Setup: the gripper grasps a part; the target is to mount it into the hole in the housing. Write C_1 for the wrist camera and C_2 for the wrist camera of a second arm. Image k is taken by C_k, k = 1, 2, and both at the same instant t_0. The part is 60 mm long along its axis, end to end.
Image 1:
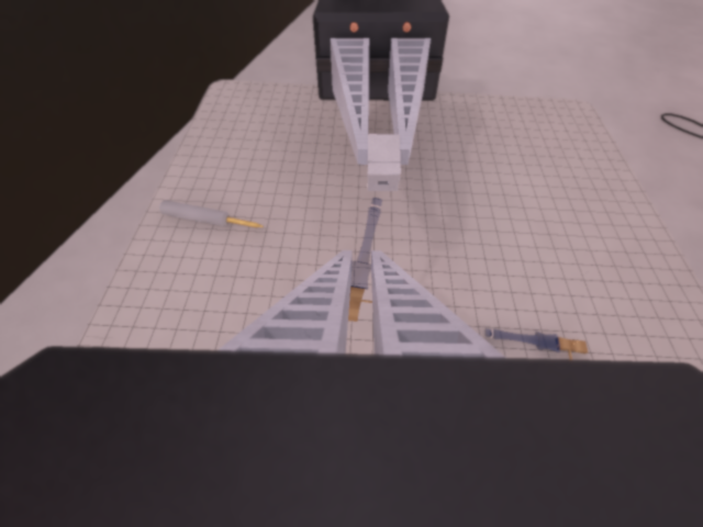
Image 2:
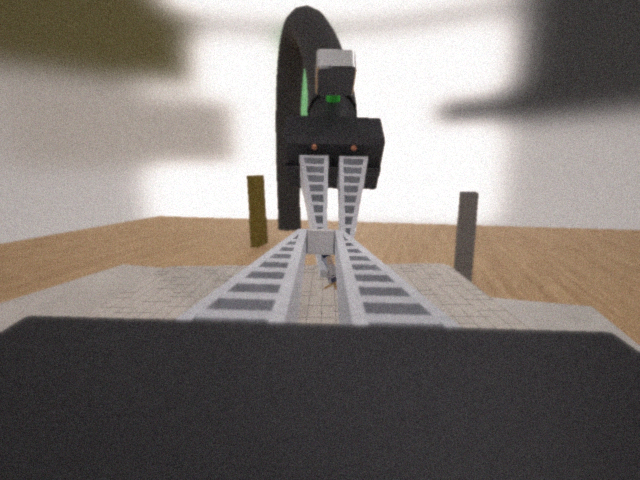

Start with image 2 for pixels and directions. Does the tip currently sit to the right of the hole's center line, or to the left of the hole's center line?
right
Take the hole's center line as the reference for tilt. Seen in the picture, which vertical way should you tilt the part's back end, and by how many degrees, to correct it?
Up, 27°
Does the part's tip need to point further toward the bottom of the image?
Yes
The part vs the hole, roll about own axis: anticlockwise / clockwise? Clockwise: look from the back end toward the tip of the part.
clockwise
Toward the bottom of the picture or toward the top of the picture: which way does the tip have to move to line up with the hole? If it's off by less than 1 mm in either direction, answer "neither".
up
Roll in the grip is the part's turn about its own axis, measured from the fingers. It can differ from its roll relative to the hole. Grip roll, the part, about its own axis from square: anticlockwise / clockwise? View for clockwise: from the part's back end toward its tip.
clockwise
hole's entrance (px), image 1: (383, 183)
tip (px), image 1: (377, 198)
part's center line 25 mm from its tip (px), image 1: (365, 249)
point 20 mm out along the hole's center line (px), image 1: (383, 221)
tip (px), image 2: (324, 252)
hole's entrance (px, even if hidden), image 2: (320, 241)
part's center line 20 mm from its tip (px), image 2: (330, 265)
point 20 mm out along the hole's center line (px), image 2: (320, 240)
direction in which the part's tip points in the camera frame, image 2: [-0.20, -0.45, -0.87]
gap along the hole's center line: 0.36 cm
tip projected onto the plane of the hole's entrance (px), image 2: (324, 253)
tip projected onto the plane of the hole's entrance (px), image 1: (377, 192)
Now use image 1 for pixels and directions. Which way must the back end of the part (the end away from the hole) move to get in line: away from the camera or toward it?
Toward it
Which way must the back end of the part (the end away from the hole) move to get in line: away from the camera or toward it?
Toward it
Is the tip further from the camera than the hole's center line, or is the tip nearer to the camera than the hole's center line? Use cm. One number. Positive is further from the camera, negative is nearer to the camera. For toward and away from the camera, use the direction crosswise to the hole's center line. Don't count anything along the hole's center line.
0.68
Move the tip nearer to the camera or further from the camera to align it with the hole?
nearer
